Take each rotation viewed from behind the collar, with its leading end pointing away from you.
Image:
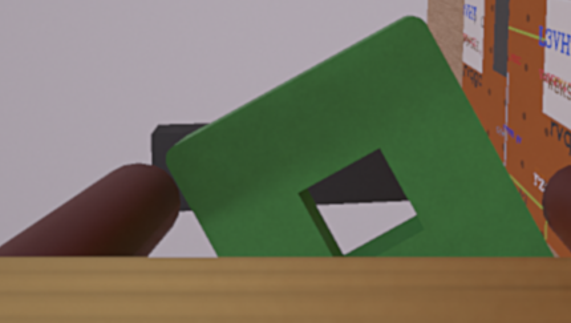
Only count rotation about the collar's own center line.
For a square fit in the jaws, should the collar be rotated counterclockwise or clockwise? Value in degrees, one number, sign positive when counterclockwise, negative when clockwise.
-29

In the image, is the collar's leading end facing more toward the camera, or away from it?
Away
